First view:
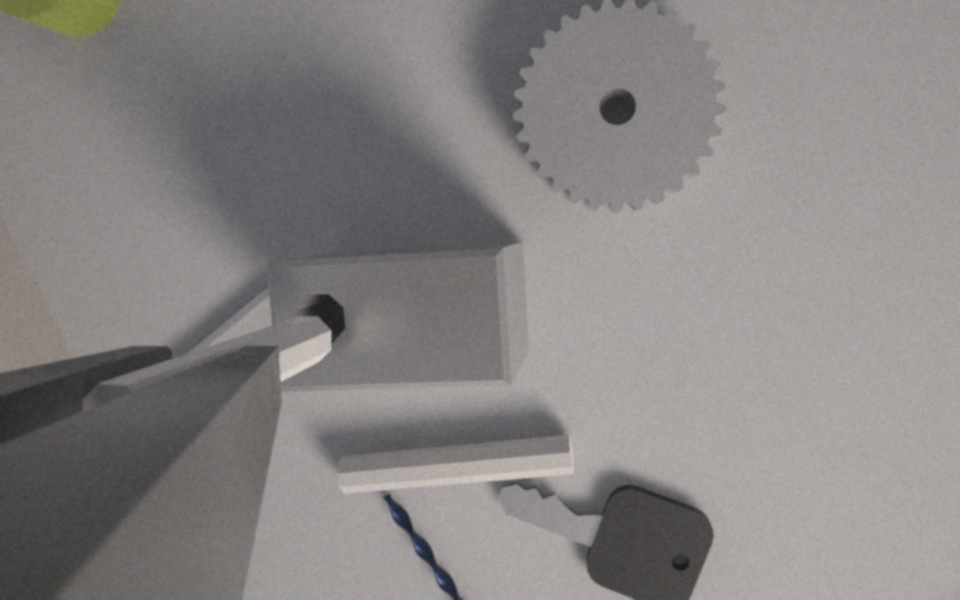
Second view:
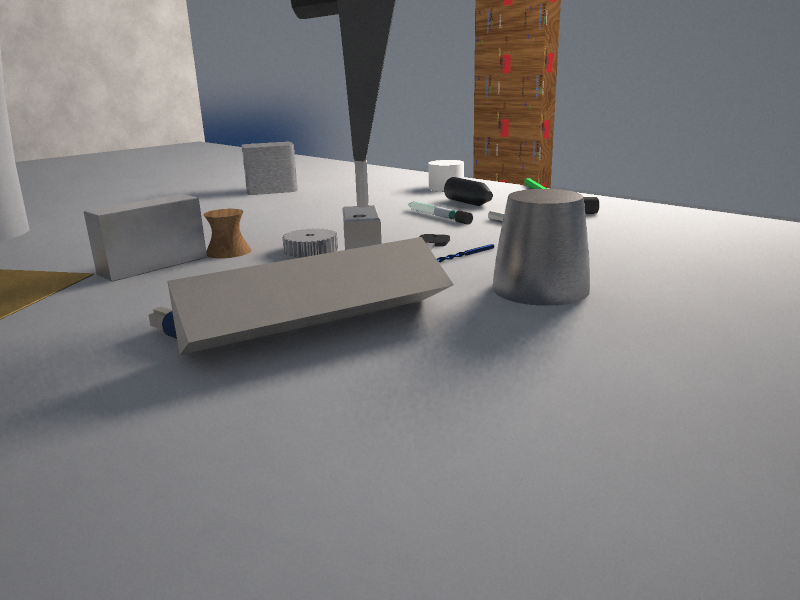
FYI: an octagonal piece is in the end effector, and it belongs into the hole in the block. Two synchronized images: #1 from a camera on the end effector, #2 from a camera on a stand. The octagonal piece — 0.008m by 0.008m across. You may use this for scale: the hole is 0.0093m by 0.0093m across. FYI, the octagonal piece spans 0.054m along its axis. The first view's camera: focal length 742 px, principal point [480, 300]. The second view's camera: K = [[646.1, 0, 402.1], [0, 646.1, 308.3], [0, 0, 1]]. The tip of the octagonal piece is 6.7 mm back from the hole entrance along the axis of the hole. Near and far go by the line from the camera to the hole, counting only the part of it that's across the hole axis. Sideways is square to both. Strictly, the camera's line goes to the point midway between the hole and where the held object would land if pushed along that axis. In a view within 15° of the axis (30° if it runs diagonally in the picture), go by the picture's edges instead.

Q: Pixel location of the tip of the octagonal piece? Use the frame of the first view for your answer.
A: [309, 339]

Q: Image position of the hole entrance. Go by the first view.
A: [320, 319]

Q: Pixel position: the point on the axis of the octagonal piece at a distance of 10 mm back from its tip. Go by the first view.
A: [286, 348]

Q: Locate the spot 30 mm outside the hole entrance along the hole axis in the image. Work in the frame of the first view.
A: [245, 346]

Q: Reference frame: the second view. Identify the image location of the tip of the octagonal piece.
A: [362, 206]

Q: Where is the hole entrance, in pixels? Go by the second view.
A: [359, 216]

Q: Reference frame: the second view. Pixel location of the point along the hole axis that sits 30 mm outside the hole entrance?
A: [357, 172]

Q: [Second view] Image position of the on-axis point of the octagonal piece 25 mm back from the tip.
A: [361, 169]

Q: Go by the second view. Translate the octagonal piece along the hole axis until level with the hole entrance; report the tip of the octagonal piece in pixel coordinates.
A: [363, 215]

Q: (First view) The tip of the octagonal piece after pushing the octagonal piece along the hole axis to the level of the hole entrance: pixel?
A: [322, 333]

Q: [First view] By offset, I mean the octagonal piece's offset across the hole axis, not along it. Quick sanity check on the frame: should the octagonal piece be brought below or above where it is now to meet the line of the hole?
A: Above

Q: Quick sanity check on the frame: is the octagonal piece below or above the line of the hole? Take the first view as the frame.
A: Below
